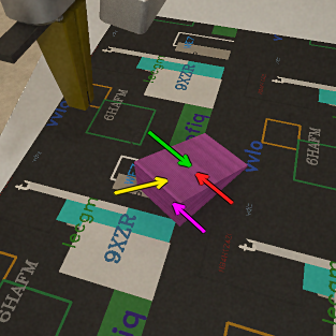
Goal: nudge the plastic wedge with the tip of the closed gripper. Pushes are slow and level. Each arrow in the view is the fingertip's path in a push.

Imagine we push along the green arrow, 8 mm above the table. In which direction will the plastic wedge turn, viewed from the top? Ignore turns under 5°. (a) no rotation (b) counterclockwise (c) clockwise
c

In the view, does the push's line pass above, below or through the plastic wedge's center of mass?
Above it

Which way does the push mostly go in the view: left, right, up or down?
right

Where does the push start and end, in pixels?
From [149, 132] to [189, 165]
